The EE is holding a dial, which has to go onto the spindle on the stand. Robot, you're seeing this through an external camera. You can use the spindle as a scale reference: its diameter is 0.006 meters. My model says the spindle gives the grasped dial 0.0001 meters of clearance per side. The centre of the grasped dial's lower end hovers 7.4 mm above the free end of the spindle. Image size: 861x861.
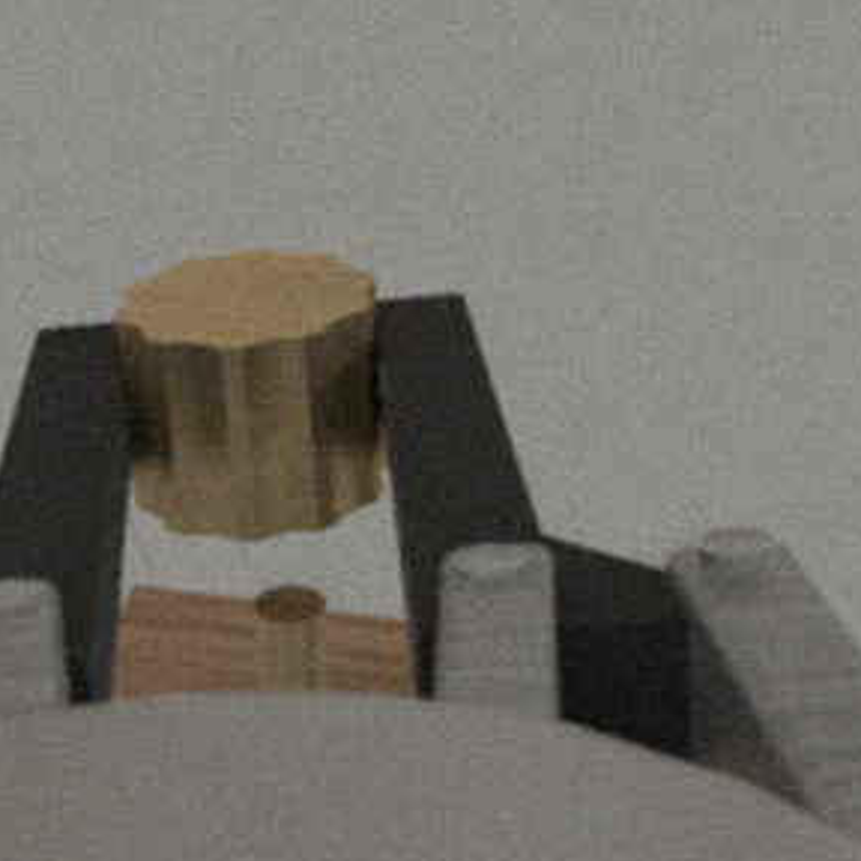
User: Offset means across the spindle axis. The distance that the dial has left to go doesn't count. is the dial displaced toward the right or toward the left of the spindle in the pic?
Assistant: toward the left
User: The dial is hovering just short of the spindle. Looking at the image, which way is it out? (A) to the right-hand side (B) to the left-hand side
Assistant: B
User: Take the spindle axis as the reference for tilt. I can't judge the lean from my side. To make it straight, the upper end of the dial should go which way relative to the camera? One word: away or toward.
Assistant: toward
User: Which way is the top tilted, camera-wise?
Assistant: Away from the camera.
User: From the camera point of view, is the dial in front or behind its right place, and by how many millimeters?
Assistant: Behind, 7.0 mm
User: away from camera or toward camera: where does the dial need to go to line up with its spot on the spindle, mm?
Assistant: toward camera, 7.0 mm
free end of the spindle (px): (289, 603)
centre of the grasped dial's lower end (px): (261, 484)
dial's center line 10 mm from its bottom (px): (251, 373)
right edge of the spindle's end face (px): (326, 601)
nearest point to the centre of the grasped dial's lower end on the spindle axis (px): (285, 525)
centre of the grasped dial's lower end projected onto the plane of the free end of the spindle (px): (264, 561)
